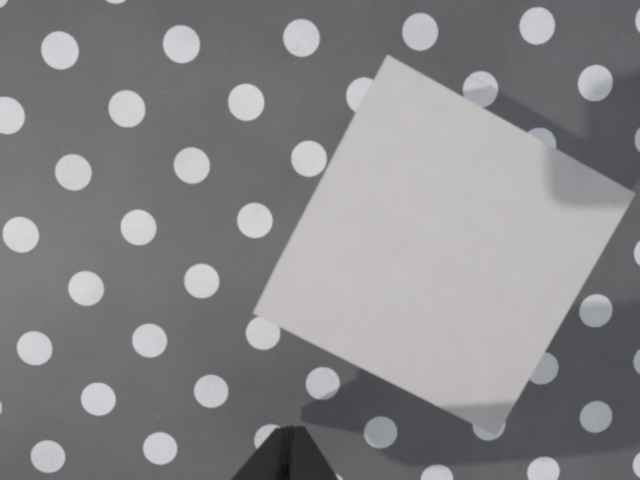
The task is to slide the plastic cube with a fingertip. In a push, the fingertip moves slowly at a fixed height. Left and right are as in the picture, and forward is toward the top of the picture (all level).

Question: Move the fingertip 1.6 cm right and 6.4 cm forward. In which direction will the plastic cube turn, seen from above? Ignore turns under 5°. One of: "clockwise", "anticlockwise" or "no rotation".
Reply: clockwise

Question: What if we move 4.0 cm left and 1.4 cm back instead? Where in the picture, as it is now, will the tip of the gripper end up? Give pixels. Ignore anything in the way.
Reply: (169, 473)

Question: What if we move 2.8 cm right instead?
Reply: (373, 431)
